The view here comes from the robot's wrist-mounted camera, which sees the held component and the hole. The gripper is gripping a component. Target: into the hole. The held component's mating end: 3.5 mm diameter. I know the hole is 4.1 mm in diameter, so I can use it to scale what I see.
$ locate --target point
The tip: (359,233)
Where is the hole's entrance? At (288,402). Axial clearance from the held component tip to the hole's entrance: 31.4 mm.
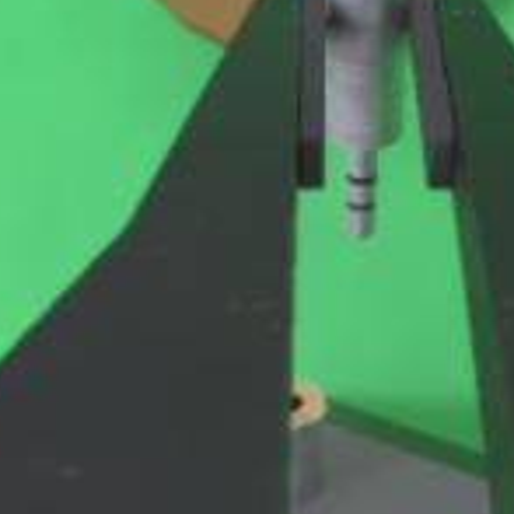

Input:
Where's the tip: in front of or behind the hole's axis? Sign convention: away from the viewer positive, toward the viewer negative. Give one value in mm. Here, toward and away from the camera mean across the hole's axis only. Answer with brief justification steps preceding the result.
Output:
Tip at (359,233), hole at (288,402)
Gap along the axis ≈ 31.4 mm
Pushed straight in, it lands at (352,430)
Its miss has a component of 26.7 px toward the viewer
Scale that way ≈ 5.06 px/mm
Offset = 26.7 / 5.06 = 5.3 mm
Final answer: -5.3

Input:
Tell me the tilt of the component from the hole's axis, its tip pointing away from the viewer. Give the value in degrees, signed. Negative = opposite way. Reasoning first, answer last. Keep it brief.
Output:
If it were straight, the component would be seen about 56° from end-on
It's seen about 56° from end-on
Its back end leans 56 - 56 = 0°
Final answer: 0
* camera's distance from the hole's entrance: 17.7 cm
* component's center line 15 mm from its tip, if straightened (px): (363,122)
